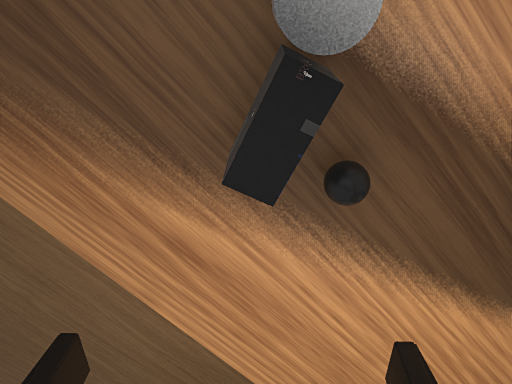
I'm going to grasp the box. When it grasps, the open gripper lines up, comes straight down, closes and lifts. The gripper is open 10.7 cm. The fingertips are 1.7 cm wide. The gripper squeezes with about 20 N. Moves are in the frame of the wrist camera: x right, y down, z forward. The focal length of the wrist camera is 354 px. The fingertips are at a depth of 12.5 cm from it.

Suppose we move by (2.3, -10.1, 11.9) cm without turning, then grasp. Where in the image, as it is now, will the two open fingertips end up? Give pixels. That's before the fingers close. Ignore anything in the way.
(201, 129) and (356, 130)

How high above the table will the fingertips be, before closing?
6.2 cm

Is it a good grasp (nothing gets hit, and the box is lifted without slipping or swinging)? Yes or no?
Yes
